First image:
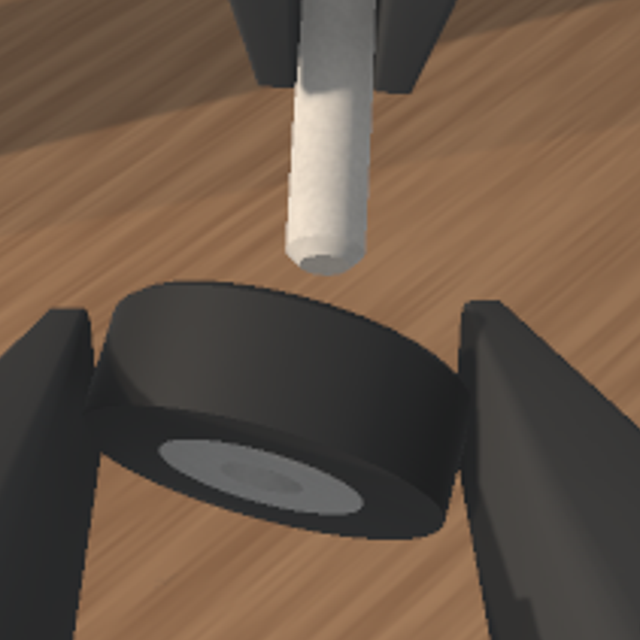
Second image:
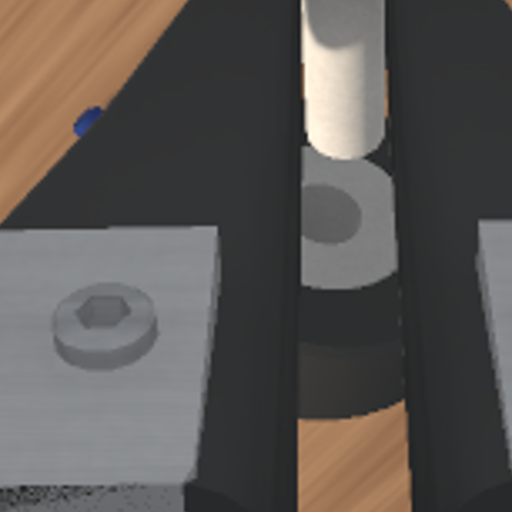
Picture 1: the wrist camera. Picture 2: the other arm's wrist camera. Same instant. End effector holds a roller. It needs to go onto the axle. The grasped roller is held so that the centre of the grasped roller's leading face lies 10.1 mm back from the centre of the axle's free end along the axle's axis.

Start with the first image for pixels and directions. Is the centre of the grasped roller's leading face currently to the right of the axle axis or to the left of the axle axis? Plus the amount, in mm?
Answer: 2 mm left
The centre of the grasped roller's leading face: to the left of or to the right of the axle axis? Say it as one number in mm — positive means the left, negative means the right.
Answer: 2
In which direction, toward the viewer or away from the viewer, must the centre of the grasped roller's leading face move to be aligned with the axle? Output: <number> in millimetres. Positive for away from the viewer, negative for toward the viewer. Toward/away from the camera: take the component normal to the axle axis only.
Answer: 1
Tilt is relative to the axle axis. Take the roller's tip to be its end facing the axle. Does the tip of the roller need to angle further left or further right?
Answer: Further left
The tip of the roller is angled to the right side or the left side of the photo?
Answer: It is angled to the right side.
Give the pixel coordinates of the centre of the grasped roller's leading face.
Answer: (293, 360)
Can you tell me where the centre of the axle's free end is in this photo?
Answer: (324, 265)
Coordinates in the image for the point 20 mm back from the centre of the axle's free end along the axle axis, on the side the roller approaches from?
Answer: (313, 466)
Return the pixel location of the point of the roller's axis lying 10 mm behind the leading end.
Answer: (265, 460)
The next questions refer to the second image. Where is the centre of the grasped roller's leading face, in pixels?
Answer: (324, 213)
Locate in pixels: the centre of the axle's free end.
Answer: (346, 139)
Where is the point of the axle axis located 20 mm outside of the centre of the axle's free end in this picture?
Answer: (348, 264)
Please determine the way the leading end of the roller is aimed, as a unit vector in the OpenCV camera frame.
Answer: [0.17, -0.69, -0.70]
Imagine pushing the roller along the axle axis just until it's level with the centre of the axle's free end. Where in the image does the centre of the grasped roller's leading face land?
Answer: (321, 147)
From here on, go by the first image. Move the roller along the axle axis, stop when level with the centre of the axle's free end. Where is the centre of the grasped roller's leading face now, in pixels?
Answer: (299, 259)
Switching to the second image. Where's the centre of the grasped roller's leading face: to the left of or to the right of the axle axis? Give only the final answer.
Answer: Left
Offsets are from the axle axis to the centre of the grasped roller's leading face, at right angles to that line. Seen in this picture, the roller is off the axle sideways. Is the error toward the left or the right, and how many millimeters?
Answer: Toward the left, 2 mm
